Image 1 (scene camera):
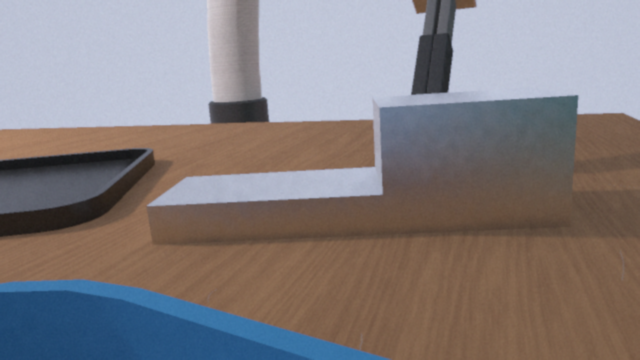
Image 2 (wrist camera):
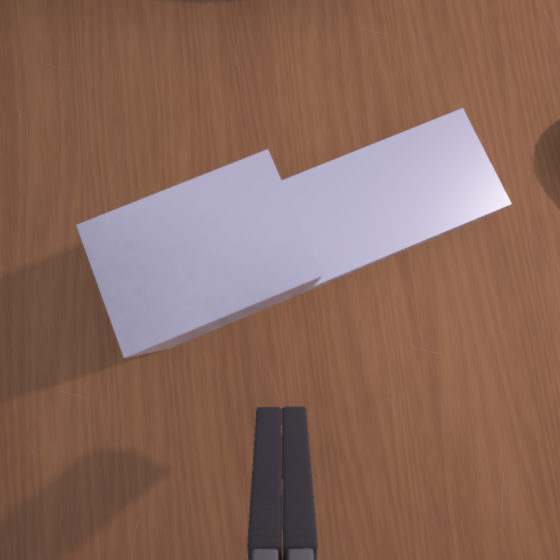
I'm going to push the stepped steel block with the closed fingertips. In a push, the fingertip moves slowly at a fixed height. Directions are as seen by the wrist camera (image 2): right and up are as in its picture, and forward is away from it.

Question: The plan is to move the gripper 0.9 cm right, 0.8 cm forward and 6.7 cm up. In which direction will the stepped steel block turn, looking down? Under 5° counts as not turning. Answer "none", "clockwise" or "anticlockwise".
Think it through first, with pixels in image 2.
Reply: The push goes from (281, 424) to (306, 231).
In image 2, it goes mostly up.
The center of mass is at (269, 241). Projected to the push's height, it's at (268, 230).
The push's line passes right of the center of mass.
Pushing up, right of the center of mass, turns it counterclockwise.
Answer: anticlockwise
